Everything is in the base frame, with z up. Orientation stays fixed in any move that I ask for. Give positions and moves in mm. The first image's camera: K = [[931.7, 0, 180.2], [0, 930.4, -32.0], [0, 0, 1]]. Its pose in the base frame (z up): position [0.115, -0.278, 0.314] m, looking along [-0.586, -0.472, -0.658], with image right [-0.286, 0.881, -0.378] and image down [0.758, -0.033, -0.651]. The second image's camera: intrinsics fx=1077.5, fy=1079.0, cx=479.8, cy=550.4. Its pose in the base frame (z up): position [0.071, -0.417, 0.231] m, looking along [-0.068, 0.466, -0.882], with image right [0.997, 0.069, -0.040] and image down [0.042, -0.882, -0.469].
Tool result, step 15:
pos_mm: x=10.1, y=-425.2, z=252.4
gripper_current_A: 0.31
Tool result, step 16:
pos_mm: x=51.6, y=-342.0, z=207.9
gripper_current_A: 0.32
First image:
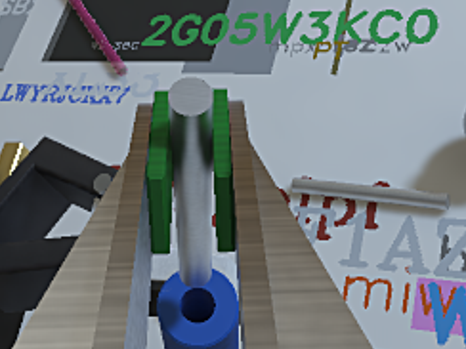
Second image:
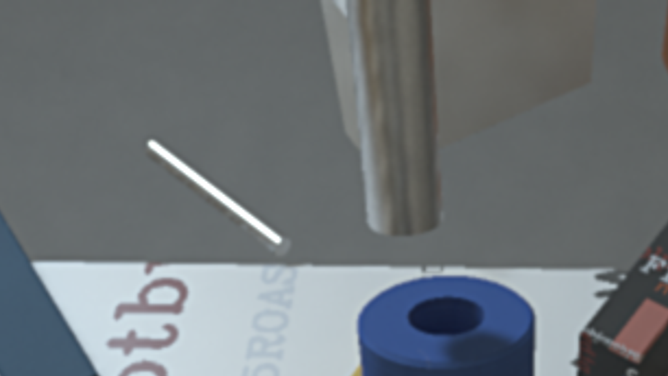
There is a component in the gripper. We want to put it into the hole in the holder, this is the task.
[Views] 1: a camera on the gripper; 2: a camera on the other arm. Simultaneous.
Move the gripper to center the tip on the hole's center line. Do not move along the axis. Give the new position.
x=54.4, y=-341.2, z=207.6
